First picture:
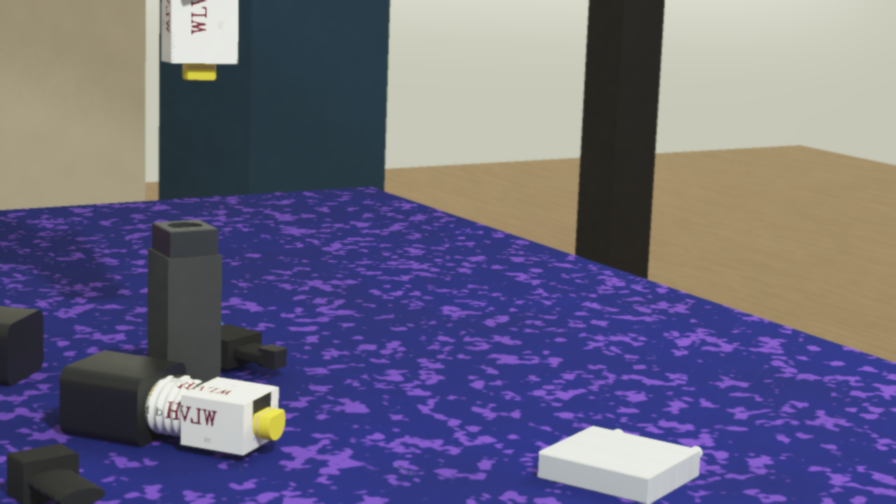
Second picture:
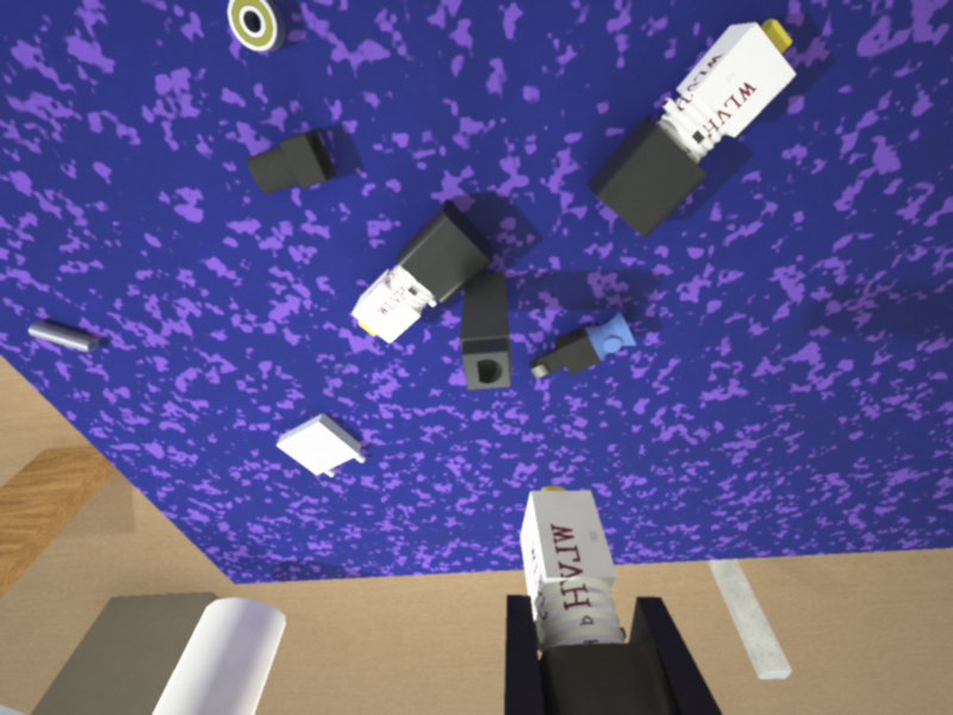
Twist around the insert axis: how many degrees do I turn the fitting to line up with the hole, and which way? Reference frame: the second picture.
9.3°, counterclockwise
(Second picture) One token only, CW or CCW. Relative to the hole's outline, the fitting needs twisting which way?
CCW
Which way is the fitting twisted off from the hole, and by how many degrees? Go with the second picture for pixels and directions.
Clockwise, 9.3°
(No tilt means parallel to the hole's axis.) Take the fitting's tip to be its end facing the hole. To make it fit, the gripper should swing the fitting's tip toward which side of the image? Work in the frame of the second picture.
Right
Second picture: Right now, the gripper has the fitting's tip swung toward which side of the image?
Left
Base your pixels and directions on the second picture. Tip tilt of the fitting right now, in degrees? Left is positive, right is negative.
+3.5°
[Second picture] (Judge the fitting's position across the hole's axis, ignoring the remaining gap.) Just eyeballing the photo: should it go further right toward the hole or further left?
It should go further left.
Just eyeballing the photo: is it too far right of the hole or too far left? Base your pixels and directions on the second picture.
It's too far right.
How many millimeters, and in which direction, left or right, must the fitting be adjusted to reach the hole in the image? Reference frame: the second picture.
19.5 mm, left
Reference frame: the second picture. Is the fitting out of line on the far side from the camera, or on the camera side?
On the far side from the camera, 13.1 mm.
